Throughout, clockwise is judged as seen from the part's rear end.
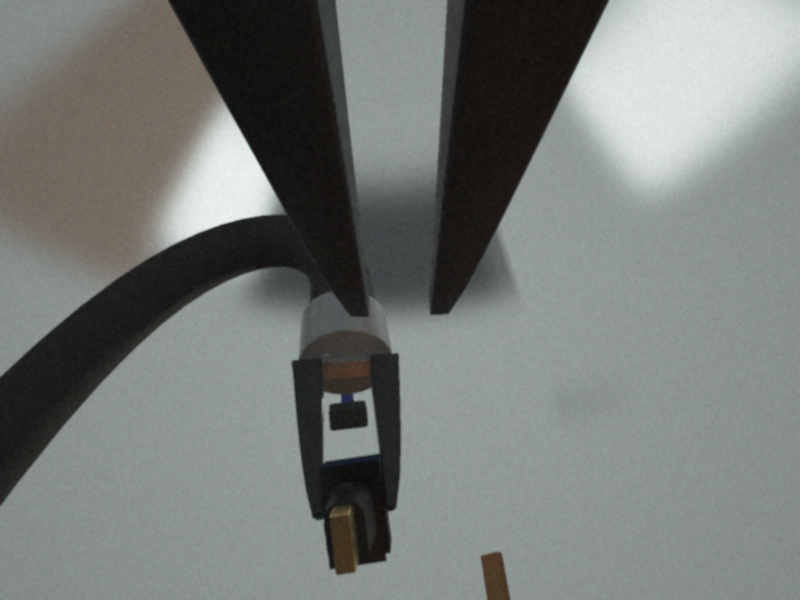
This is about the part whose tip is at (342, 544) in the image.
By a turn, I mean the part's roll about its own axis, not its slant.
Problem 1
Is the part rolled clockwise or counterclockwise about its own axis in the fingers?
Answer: Clockwise
